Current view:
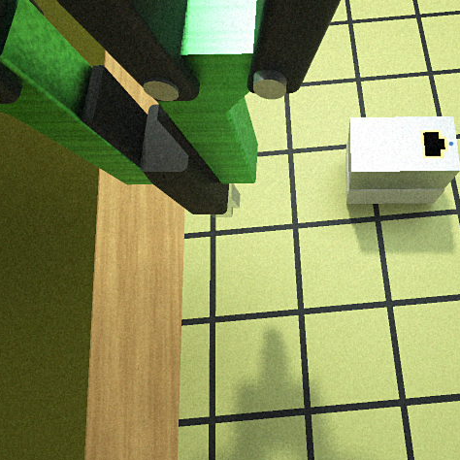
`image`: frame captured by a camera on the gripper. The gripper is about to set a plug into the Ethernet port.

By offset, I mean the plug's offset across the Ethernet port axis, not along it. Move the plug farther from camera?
Yes

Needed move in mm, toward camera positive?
-41.5 mm

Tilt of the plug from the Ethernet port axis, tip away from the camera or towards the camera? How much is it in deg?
1 degree away

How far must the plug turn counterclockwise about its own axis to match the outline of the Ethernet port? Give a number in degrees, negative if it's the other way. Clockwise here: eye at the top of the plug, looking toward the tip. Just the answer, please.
0

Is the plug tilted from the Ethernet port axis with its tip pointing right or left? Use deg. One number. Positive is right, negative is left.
-1

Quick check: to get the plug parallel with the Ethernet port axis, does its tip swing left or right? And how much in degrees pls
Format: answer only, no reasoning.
1 degree right

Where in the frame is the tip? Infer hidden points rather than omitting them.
(224, 201)

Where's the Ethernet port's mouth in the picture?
(431, 144)

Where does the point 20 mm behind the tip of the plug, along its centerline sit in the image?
(206, 180)

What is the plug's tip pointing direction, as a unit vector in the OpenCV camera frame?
[0.01, 0.29, 0.96]

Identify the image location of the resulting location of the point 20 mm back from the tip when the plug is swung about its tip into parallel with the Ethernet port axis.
(204, 179)

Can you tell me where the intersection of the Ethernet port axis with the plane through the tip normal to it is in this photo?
(451, 109)

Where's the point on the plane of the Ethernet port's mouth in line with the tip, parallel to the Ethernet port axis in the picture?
(242, 222)
